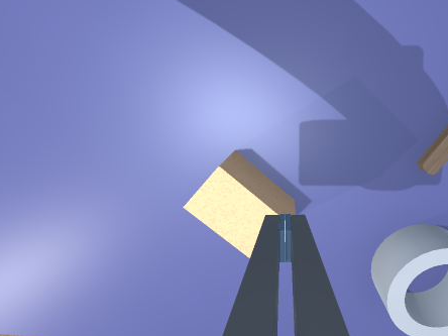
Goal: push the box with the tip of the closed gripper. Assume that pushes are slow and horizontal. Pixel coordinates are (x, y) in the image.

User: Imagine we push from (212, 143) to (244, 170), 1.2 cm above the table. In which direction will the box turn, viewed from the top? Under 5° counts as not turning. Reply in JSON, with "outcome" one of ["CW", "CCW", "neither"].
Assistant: {"outcome": "CW"}
